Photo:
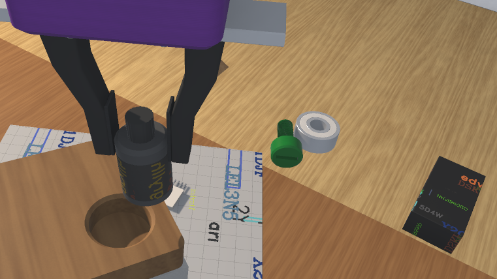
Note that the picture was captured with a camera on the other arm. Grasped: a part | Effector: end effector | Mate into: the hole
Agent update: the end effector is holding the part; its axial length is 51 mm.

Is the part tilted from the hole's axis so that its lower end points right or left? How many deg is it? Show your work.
Lower end at (148, 189)
50 mm back along its center line: (139, 117)
If it were straight, that would be at (148, 118)
The difference has a component of 8.7 px left
At about 2.15 px/mm, that's 8.7 / 2.15 = 4.0 mm
Its back end leans asin(4.0 / 50) = 5° that way, so its lower end points right
Answer: right, 5°

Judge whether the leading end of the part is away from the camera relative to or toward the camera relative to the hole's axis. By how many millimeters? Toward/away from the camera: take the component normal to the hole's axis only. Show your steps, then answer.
Lower end at (148, 189), hole at (120, 219)
Gap along the axis ≈ 19.5 mm
Pushed straight in, it lands at (148, 212)
Its miss has a component of 5.6 px away from the camera
Scale that way ≈ 1.43 px/mm
Offset = 5.6 / 1.43 = 3.9 mm
Answer: away, 3.9 mm

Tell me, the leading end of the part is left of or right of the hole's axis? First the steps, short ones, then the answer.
Lower end at (148, 189), hole at (120, 219)
Gap along the axis ≈ 19.5 mm
Pushed straight in, it lands at (148, 212)
Its miss has a component of 28.2 px right
Scale that way ≈ 1.83 px/mm
Offset = 28.2 / 1.83 = 15.4 mm
Answer: right
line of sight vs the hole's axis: 38°
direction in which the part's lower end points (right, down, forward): [0.01, 0.75, 0.66]
